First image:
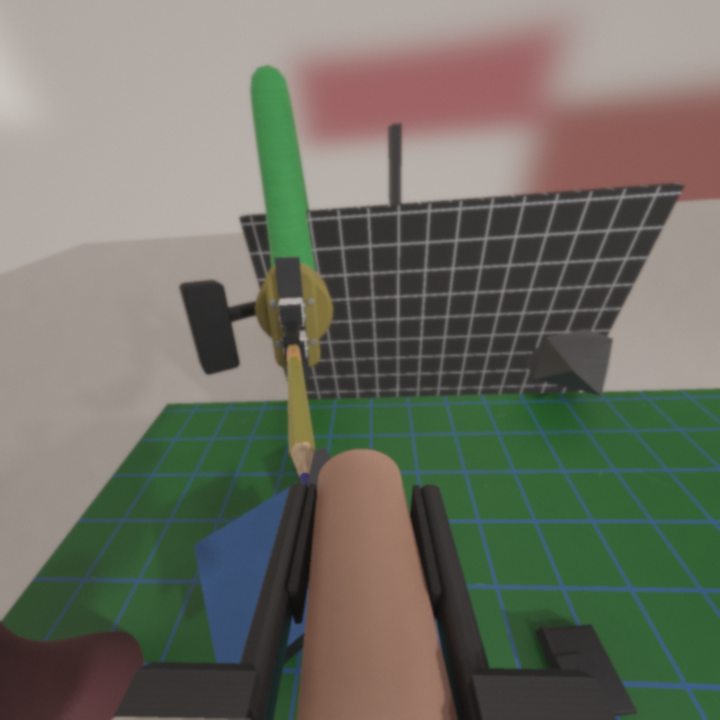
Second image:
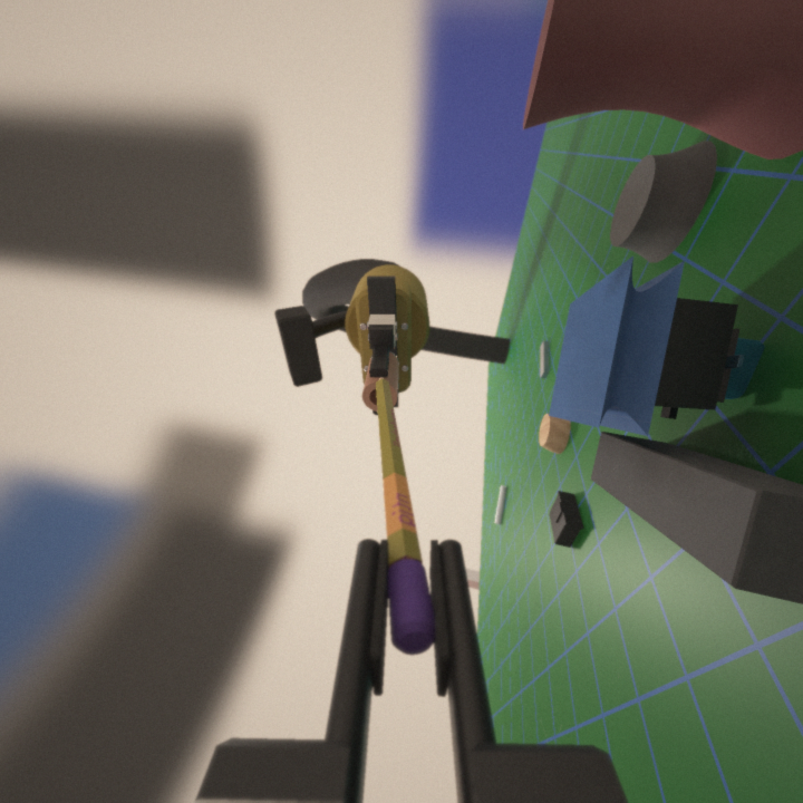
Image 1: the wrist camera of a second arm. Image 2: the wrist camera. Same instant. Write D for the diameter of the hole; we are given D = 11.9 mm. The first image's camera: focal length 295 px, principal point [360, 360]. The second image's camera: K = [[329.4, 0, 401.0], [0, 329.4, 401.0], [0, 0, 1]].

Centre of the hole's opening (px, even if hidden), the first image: [359, 481]
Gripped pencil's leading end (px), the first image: [305, 485]
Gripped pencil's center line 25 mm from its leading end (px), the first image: [300, 432]
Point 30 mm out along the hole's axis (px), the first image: [354, 410]
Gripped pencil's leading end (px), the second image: [381, 377]
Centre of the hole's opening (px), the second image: [379, 397]
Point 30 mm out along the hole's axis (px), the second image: [375, 428]
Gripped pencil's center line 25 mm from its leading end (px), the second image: [383, 393]
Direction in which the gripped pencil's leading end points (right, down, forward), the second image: [-0.10, -0.37, 0.92]
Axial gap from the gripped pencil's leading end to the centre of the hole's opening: 1.2 mm
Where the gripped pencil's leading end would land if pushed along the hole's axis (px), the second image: [381, 376]
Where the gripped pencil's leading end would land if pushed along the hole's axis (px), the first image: [304, 489]
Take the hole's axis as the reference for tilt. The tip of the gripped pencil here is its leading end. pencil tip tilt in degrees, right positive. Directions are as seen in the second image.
-5
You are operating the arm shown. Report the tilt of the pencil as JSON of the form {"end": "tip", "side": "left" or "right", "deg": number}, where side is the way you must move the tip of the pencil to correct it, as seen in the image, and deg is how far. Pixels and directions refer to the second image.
{"end": "tip", "side": "right", "deg": 5}
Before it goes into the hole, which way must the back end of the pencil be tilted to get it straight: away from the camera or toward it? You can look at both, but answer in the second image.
The back end must be tilted 11° away from the camera.
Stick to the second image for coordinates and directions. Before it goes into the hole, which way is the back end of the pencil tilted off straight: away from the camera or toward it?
The back end is tilted 11° toward the camera.
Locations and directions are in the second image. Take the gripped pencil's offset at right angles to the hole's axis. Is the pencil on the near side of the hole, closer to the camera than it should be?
Yes
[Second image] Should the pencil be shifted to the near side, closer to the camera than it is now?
No
